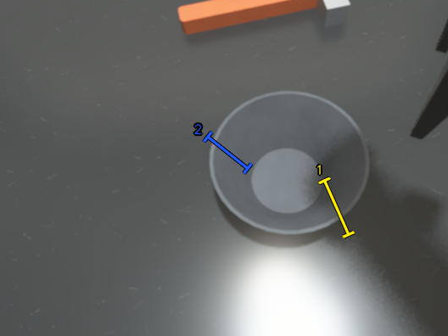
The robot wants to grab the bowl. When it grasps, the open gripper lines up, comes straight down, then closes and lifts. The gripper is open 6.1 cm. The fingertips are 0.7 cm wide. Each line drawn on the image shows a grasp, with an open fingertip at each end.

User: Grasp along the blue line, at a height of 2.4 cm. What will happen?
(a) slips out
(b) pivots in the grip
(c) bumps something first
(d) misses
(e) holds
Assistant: b
